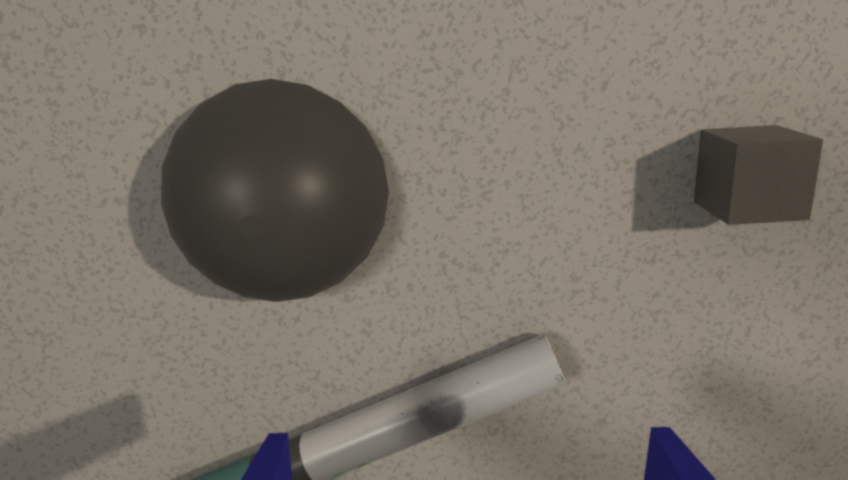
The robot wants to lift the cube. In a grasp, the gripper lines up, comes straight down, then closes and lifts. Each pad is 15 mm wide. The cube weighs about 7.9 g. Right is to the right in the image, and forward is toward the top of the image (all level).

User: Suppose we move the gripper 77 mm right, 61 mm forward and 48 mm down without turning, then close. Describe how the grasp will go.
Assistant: It's held firmly, and lifts cleanly.

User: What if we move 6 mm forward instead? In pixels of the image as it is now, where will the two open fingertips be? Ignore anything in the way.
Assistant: (288, 435) and (650, 430)

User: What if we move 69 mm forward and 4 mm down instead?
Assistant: (266, 131) and (686, 126)
